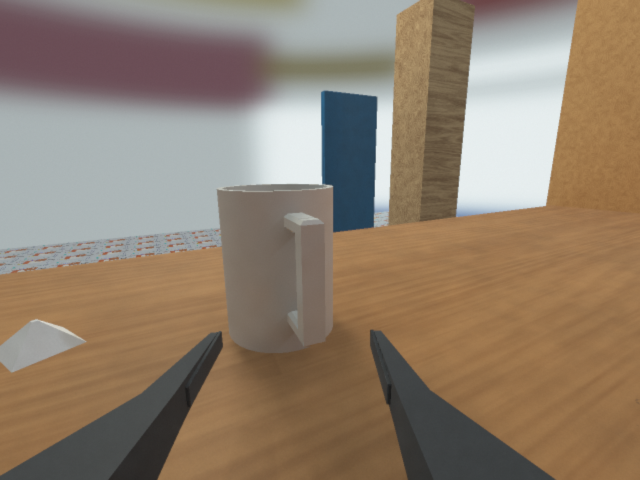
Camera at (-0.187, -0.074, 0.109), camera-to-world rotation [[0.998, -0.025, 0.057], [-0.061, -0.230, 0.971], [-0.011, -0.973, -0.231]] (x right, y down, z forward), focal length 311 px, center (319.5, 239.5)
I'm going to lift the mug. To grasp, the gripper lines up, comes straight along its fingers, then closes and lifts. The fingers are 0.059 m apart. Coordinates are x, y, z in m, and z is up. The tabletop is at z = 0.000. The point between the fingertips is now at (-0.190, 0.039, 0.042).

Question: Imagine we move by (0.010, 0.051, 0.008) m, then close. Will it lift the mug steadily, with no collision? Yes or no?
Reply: Yes

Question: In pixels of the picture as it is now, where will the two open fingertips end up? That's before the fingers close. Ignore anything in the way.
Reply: (262, 275) and (368, 274)

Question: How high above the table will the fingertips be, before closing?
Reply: 0.050 m

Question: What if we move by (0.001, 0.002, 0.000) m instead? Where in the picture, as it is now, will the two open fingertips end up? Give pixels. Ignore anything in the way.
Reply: (225, 336) and (370, 334)

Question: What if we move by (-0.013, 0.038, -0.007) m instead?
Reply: (215, 312) and (328, 310)

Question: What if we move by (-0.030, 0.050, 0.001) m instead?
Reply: (188, 291) and (295, 290)

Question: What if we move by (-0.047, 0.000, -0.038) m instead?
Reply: (117, 425) and (257, 424)

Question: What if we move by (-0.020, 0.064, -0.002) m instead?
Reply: (214, 285) and (312, 284)

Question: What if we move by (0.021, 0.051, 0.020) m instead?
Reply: (280, 253) and (387, 252)

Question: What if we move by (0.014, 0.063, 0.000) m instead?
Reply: (271, 281) and (369, 279)
